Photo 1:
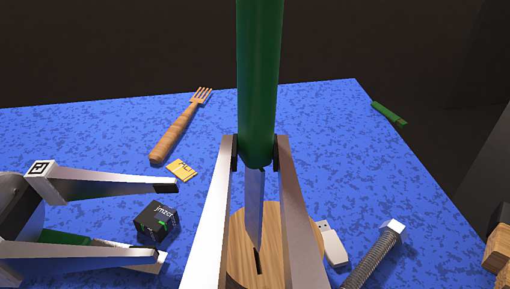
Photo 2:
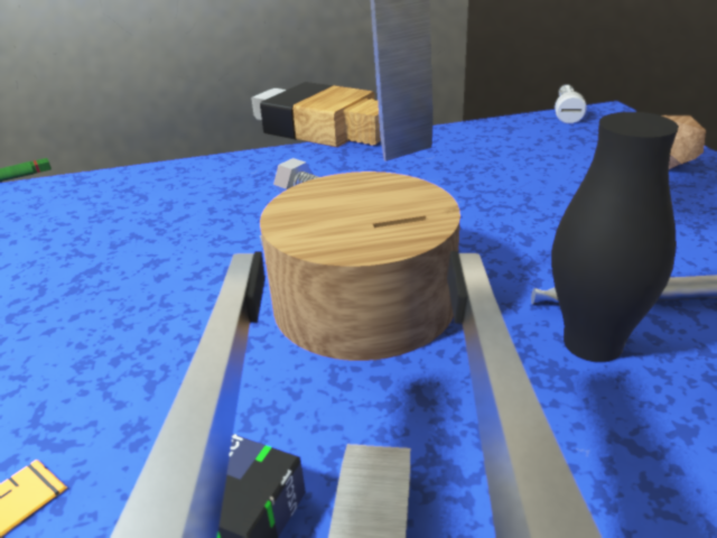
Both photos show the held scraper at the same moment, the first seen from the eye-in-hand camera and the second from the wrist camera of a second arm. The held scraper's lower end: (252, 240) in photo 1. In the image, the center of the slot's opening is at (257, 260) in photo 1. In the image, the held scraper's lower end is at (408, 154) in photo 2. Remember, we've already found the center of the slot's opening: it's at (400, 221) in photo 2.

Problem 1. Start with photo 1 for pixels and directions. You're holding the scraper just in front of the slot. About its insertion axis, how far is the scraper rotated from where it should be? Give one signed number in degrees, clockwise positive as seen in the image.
-17°
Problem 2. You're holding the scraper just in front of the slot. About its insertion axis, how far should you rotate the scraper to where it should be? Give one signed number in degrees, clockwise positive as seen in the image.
+17°
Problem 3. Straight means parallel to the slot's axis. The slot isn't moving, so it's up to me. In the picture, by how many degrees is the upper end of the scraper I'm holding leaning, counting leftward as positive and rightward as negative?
-2°
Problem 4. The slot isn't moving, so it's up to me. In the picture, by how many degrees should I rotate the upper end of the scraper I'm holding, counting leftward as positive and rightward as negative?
2°
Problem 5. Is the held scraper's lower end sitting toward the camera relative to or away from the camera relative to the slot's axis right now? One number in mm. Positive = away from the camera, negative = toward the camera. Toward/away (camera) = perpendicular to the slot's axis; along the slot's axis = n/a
-2.5
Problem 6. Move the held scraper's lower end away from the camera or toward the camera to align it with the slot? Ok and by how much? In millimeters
Away, 2.5 mm
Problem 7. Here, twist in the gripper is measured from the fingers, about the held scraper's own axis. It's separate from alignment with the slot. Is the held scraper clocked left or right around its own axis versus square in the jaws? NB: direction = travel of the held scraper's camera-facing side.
Right
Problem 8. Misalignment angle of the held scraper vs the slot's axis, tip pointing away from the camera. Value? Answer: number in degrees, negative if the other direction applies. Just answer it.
-2
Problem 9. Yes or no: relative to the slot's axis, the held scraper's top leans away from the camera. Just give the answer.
Yes
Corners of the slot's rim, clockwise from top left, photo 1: (253, 247), (257, 246), (262, 274), (257, 274)
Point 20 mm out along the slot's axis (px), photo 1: (257, 243)
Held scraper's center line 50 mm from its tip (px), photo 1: (253, 182)
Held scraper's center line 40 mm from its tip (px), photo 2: (402, 28)
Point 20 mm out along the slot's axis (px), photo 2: (399, 170)
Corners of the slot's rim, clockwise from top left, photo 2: (372, 223), (425, 215), (428, 219), (374, 228)
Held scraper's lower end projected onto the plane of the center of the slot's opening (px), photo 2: (408, 225)
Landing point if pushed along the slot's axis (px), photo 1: (252, 263)
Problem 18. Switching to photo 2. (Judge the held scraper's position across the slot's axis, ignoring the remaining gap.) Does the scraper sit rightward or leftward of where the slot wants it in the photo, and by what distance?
Rightward, 2.9 mm
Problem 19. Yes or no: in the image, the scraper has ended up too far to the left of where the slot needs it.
No
